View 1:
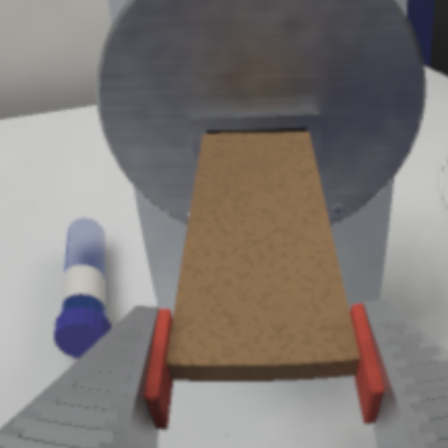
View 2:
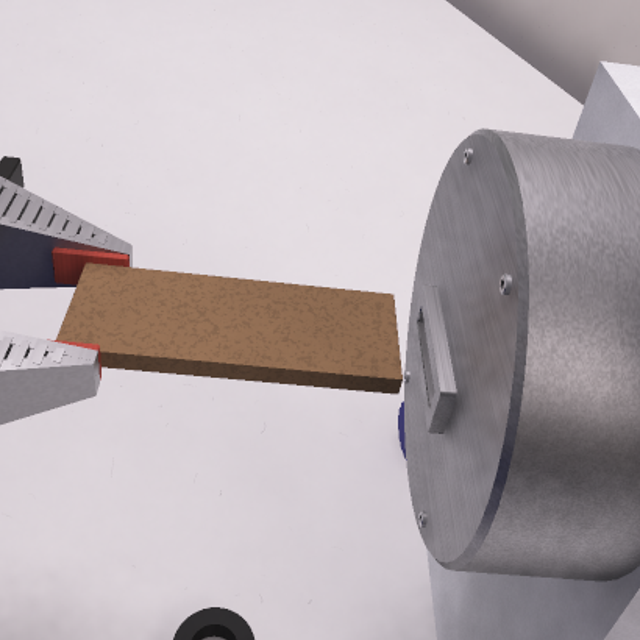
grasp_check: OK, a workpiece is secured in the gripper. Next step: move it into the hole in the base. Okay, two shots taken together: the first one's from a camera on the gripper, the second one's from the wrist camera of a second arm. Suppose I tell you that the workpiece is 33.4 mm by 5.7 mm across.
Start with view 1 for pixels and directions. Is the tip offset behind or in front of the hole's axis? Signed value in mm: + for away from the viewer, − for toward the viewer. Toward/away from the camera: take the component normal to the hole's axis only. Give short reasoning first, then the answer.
View 1: tip at (256, 140), hole at (256, 138)
View 2: tip at (396, 341), hole at (425, 354)
Let g be the gap along the axis, d the offset away from view 1's camera, and s the offset to the right in view 1
s ≈ 0.1 mm
In view 1 it looks 0.9 mm out along the axis: 0.47 g + 0.88 d = 0.9
In view 2 it looks 8.1 mm out along the axis: 0.98 g + 0.15 d - 0.16 s = 8.1
Solving: g = 8.8 mm, d = -3.7 mm
=> -3.7
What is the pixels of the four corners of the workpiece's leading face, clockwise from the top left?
(203, 133), (309, 131), (308, 147), (204, 149)
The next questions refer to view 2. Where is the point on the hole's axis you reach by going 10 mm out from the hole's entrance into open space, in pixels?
(390, 350)
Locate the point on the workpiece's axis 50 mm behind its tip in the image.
(214, 324)
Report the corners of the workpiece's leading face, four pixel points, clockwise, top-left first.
(394, 294), (403, 379), (398, 394), (390, 308)
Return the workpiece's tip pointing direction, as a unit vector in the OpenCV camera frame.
[0.99, 0.11, 0.08]
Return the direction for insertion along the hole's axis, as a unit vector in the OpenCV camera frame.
[0.99, 0.11, 0.08]
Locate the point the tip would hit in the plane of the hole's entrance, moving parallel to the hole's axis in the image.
(428, 344)
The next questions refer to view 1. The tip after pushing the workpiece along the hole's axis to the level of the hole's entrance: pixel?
(256, 128)
